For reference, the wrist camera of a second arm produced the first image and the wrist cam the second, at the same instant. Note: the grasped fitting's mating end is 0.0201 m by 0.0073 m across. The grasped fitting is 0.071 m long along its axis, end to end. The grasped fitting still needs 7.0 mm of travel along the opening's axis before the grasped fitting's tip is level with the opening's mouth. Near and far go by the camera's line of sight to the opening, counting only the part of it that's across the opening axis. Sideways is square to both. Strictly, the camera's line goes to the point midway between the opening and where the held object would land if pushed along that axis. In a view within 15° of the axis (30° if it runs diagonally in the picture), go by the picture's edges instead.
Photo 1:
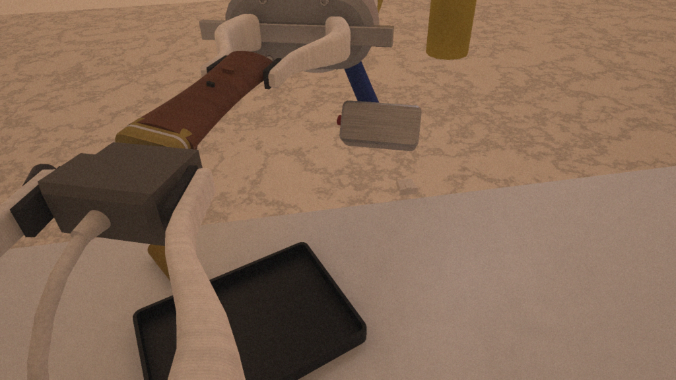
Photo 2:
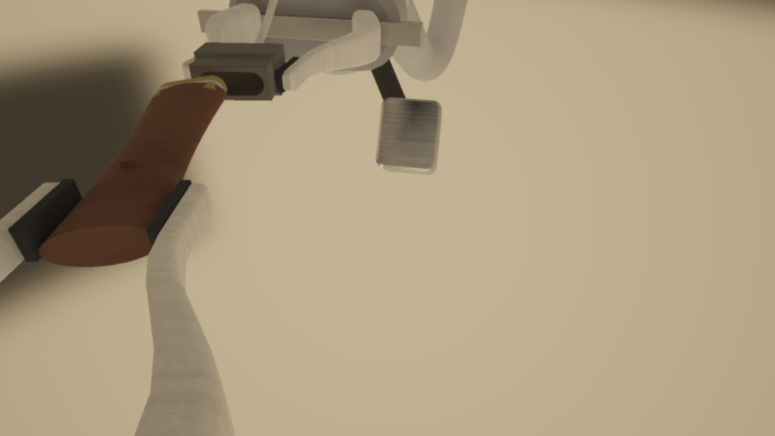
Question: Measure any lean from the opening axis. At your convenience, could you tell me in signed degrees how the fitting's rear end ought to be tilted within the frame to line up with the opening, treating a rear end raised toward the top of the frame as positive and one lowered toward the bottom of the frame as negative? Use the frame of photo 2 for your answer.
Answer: +4°
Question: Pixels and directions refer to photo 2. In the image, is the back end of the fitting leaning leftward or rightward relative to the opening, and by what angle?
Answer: Rightward, 4°
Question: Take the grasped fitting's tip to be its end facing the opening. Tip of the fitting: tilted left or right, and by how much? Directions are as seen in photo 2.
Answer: Left by 4°
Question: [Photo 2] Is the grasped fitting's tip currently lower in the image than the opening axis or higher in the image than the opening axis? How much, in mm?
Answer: Higher, 0.7 mm
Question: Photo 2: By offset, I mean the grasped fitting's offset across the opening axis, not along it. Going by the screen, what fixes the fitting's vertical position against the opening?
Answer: Bring it lower
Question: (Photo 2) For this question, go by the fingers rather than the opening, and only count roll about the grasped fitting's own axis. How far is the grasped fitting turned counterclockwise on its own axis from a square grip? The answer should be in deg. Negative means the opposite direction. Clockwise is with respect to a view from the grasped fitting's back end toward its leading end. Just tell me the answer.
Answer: 8
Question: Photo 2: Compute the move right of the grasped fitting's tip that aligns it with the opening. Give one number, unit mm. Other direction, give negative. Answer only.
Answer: 9.3
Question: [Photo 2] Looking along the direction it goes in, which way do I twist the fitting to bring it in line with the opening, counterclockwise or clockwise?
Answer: Twist it 8° clockwise.
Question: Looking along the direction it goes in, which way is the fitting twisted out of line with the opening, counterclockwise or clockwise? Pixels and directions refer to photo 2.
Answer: It's twisted 8° counterclockwise out of line.
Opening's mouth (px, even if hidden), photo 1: [161, 164]
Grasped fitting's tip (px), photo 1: [145, 150]
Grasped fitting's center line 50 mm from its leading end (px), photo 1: [228, 82]
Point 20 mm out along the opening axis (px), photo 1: [197, 131]
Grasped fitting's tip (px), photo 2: [194, 89]
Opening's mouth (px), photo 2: [231, 83]
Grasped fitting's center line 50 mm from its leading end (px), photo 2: [139, 181]
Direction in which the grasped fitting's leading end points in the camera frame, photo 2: [-0.09, -0.62, 0.78]
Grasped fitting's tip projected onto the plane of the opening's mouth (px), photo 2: [201, 82]
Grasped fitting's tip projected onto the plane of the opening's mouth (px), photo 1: [130, 162]
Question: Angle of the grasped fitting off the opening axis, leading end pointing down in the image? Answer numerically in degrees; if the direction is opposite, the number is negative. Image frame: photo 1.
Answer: 0
